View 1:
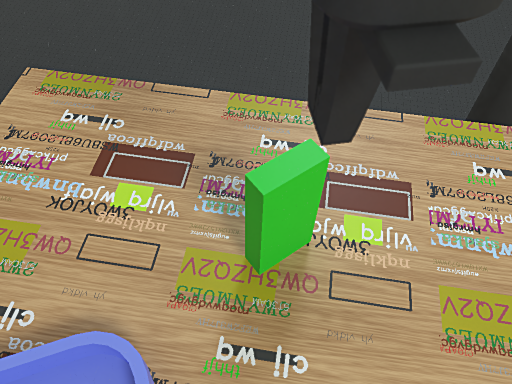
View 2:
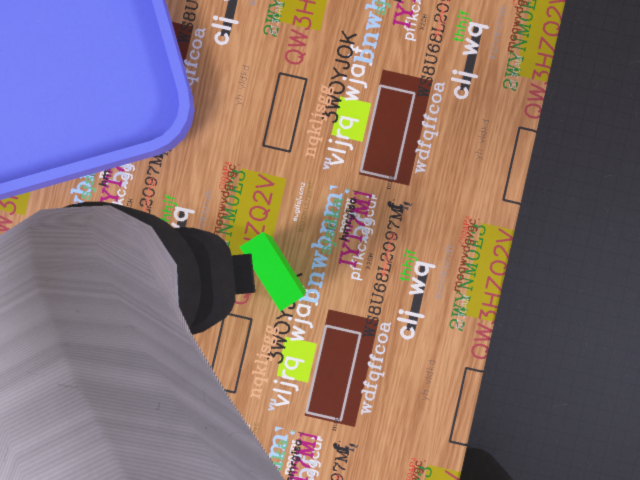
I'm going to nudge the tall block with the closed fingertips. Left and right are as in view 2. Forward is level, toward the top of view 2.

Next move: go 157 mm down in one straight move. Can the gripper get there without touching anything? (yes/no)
no
